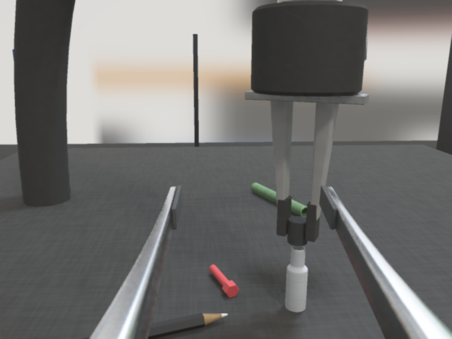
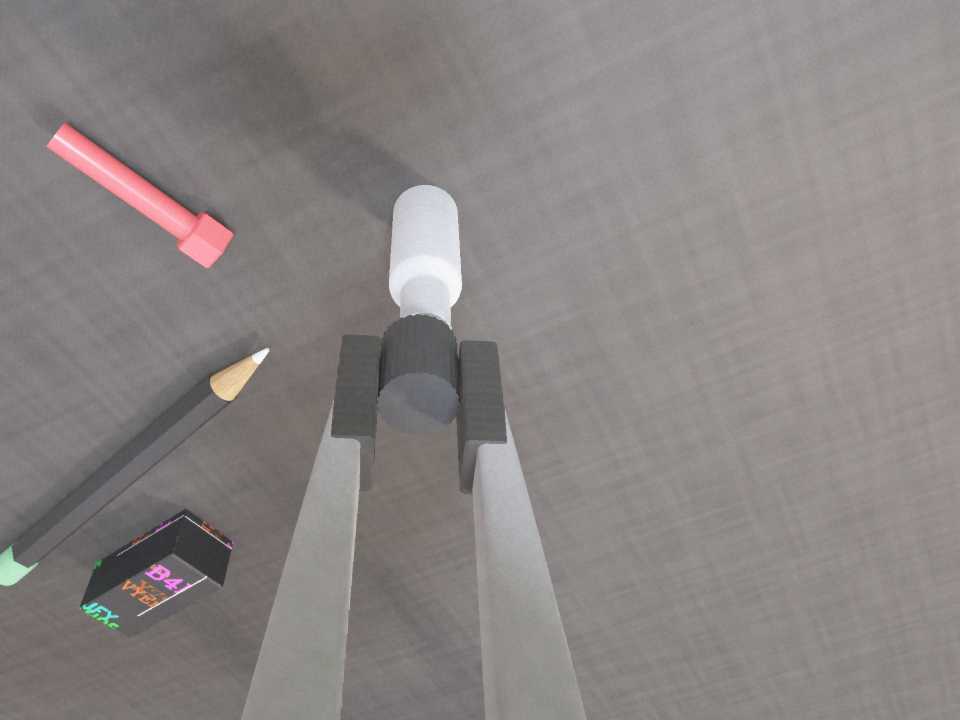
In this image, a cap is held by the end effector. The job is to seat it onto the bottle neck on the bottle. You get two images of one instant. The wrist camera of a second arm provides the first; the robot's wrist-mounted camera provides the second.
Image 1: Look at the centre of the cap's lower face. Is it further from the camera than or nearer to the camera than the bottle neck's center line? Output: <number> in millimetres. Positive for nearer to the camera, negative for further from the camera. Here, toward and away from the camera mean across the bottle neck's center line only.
-0.6
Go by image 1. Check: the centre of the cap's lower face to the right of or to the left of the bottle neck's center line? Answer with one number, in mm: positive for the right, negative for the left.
-1.2
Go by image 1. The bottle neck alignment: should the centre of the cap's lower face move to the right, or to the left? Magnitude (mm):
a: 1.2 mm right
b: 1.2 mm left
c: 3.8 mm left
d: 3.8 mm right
a
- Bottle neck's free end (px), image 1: (298, 247)
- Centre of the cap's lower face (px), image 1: (297, 241)
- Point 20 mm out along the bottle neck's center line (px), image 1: (299, 224)
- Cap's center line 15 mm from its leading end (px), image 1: (298, 224)
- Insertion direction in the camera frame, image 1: [0.00, 0.97, 0.25]
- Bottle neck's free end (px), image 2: (425, 333)
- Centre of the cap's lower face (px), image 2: (419, 345)
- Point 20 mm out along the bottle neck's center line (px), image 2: (425, 392)
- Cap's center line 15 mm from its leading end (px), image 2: (418, 390)
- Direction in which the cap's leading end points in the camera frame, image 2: [-0.05, -0.61, 0.79]
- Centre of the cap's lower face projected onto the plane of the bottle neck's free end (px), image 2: (419, 332)
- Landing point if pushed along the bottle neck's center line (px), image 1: (296, 247)
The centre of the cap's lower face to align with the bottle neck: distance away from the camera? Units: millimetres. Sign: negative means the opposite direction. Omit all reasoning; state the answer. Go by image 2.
0.3
